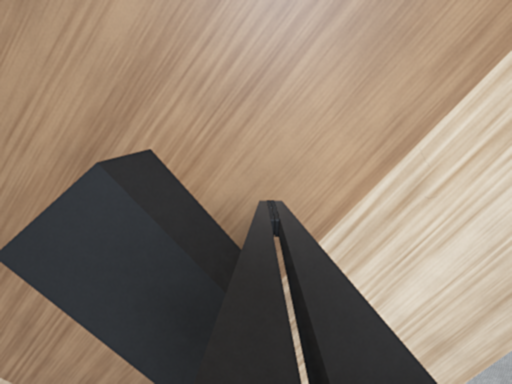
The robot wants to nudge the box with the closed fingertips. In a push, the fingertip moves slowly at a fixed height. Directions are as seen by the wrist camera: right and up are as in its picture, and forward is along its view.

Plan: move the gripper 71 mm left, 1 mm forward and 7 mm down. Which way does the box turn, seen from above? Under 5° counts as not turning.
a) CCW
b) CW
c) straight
a

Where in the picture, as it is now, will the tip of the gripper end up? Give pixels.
(152, 218)

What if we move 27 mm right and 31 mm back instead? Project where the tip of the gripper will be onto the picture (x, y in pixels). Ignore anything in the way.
(331, 211)
